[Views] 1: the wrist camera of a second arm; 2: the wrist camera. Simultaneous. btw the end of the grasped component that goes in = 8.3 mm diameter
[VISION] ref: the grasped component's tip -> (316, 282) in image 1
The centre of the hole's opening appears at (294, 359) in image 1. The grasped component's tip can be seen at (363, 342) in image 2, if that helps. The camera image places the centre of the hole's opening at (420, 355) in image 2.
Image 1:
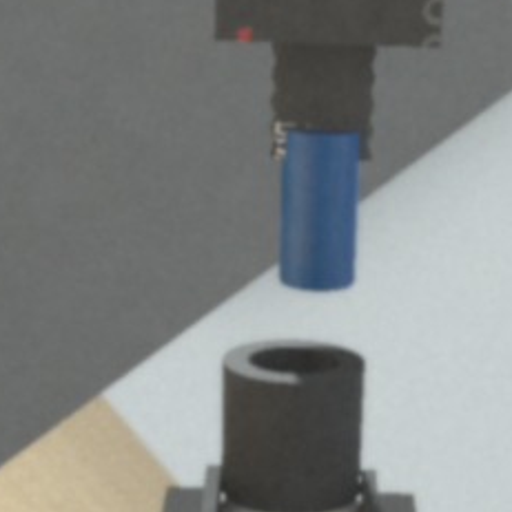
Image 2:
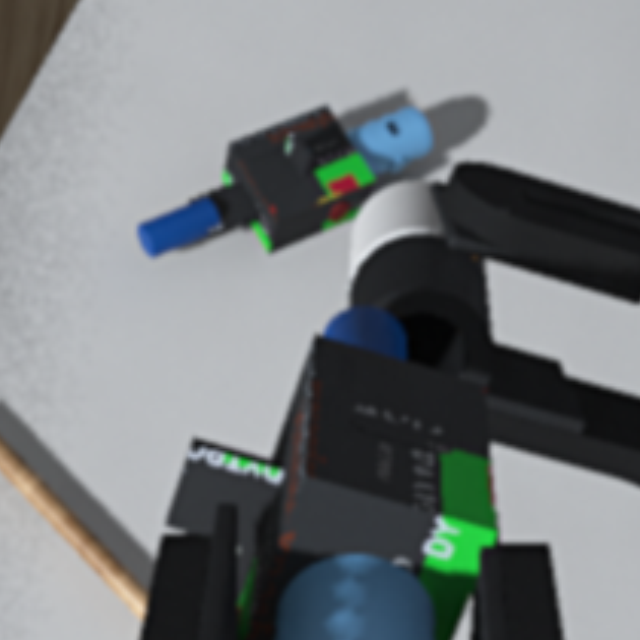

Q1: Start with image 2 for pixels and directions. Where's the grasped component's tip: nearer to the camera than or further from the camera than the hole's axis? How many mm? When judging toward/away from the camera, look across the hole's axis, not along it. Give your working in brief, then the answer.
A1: Image 2: leading end at (363, 342), hole at (420, 355)
Image 1: leading end at (316, 282), hole at (294, 359)
Let g be the gap along the axis, d the offset away from image 2's camera, and s the offset to the right in image 2
s ≈ -5.7 mm
In image 2 it looks -1.4 mm out along the axis: 0.42 g + 0.91 d + 0.03 s = -1.4
In image 1 it looks 8.4 mm out along the axis: 0.95 g - 0.11 d - 0.29 s = 8.4
Solving: g = 6.6 mm, d = -4.4 mm
Answer: Nearer, 4.4 mm
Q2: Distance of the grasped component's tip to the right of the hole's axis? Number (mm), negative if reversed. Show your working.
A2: Leading end at (363, 342), hole at (420, 355)
Gap along the axis ≈ 6.6 mm
Pushed straight in, it lands at (364, 315)
Its miss has a component of 56.5 px to the left
Scale that way ≈ 9.93 px/mm
Offset = 56.5 / 9.93 = 5.7 mm
Answer: -5.7
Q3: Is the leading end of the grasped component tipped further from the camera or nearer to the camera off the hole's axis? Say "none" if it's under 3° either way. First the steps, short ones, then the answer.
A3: If it were straight, the grasped component would be seen about 25° from end-on
It's seen about 25° from end-on
Its tail end leans 25 - 25 = 0°
Answer: none
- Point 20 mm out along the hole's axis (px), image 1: (299, 171)
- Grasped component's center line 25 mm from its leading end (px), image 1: (324, 46)
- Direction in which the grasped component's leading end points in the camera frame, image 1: [-0.04, 0.94, 0.33]
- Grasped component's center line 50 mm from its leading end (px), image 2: (356, 612)
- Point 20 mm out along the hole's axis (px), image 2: (423, 446)
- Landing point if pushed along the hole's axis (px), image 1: (314, 341)
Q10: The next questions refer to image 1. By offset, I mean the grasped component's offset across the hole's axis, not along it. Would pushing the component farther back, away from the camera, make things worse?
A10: Yes
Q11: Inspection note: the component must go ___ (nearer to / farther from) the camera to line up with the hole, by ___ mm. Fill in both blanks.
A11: Nearer to, 6.9 mm
